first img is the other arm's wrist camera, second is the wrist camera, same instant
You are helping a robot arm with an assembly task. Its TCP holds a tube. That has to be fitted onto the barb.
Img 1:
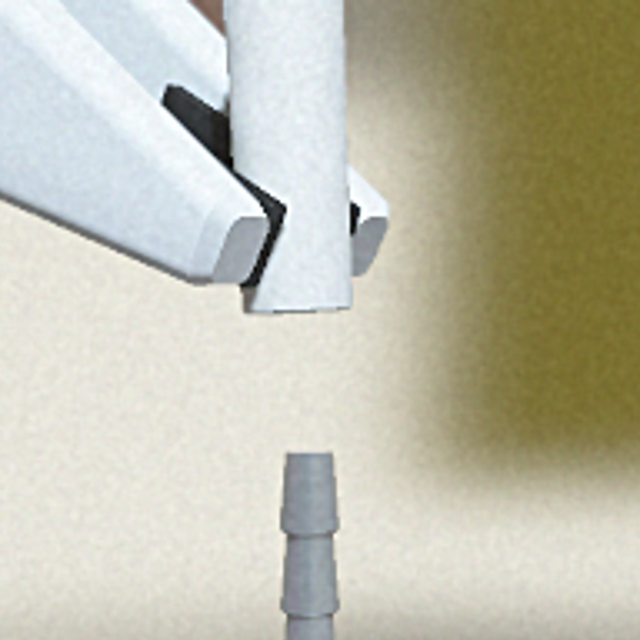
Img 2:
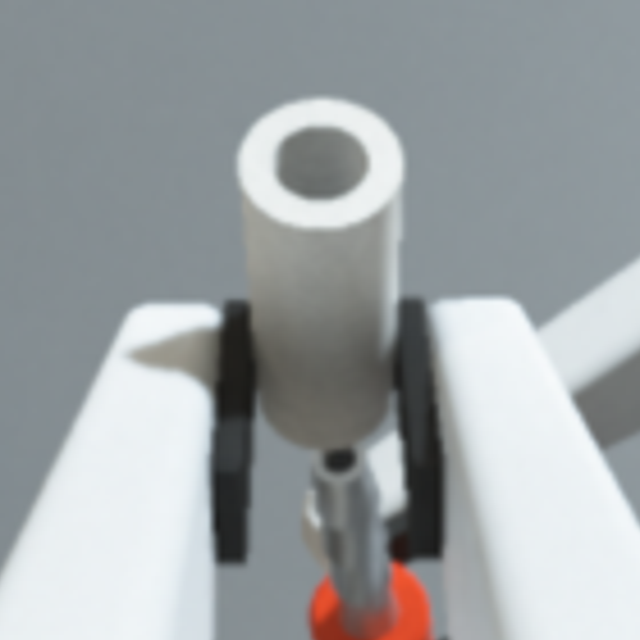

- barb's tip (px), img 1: x=309, y=451
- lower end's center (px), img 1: x=297, y=311
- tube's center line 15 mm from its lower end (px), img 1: x=288, y=120
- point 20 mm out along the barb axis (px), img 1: x=308, y=208
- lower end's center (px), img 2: x=325, y=393
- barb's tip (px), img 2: x=339, y=458
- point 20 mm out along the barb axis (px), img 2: x=312, y=318
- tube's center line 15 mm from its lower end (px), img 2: x=322, y=275
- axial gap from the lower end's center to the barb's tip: 1.18 cm
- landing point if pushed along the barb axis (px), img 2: x=340, y=471
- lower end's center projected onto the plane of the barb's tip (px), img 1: x=298, y=451
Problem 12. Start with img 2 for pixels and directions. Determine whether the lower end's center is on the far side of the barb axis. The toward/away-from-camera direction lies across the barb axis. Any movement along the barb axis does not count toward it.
no
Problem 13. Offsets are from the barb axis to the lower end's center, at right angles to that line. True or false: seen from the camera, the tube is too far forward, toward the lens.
True
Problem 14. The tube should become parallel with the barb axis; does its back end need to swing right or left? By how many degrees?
left, 5 degrees
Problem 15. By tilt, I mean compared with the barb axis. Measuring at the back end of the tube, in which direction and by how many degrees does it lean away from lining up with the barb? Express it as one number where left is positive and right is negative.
-5°
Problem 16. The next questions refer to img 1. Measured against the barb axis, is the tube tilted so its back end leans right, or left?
left
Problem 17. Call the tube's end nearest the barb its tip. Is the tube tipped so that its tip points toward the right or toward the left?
Its tip points toward the right.
